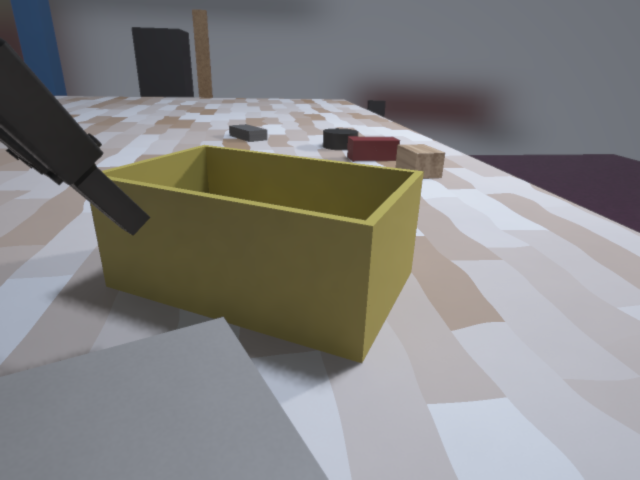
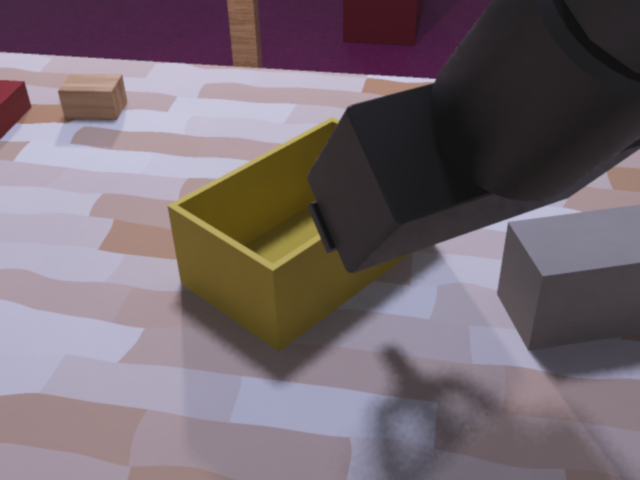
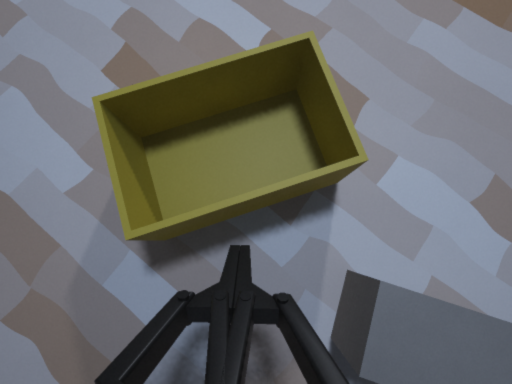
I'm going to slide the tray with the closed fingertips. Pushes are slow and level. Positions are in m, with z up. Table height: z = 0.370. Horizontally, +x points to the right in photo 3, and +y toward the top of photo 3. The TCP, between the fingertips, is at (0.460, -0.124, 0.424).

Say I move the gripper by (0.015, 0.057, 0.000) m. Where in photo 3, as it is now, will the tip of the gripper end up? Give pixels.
(267, 150)

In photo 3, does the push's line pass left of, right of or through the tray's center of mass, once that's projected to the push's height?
Right of it

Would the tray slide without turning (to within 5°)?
No

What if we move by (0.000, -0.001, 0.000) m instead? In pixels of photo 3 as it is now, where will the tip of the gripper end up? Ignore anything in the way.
(240, 253)

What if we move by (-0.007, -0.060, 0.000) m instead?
(224, 374)

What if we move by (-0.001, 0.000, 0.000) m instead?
(238, 251)

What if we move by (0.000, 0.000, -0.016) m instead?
(242, 250)
